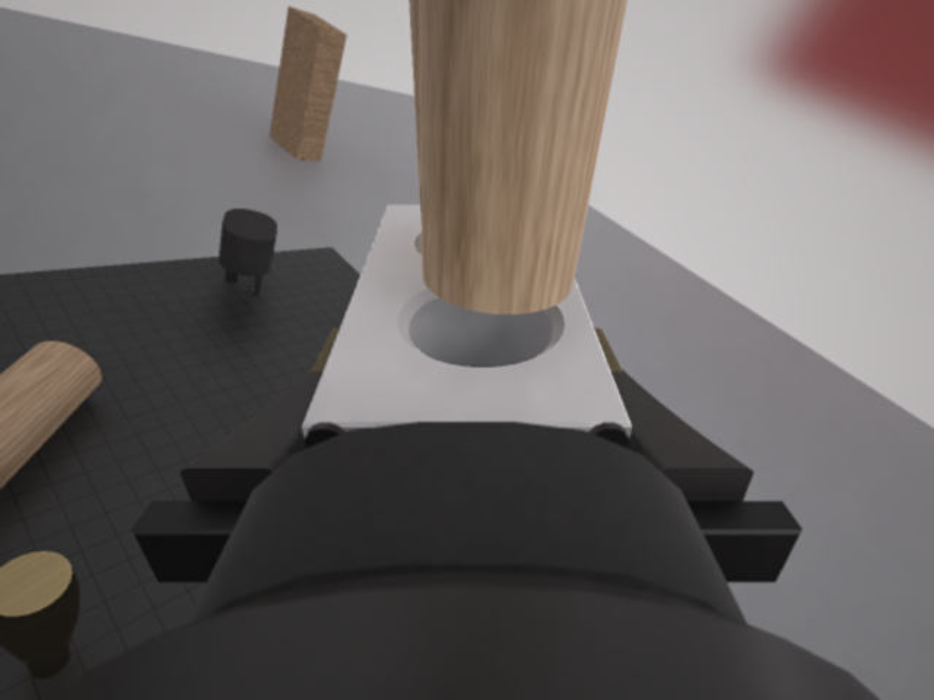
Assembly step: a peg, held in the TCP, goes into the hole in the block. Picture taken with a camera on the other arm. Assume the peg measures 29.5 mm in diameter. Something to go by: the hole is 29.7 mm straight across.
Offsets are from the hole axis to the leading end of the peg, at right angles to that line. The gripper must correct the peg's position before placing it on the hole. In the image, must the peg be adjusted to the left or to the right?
To the left
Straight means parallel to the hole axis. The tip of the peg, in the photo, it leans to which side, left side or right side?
left
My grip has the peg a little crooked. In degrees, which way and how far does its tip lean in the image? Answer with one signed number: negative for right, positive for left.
3°
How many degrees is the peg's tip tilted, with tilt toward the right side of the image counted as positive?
-3°
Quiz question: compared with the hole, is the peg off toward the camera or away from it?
Away from it
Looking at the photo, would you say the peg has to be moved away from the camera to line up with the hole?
No
